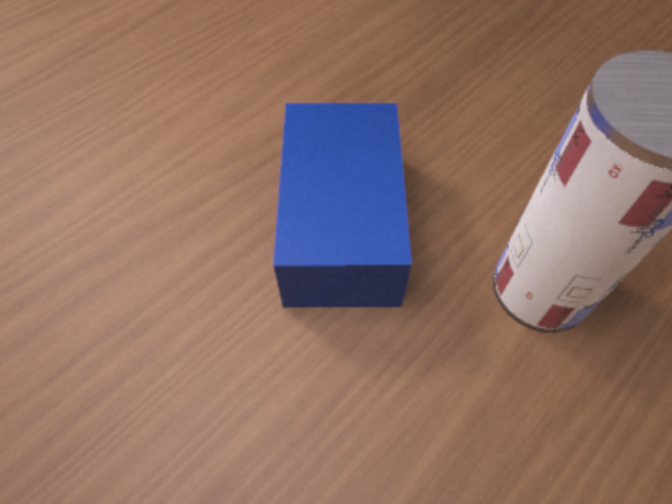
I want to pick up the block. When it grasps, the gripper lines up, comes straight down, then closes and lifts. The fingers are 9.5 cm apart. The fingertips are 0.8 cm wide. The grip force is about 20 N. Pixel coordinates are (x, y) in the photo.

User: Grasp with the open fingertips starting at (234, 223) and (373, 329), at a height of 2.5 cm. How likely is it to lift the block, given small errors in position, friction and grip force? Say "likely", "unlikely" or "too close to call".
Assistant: unlikely
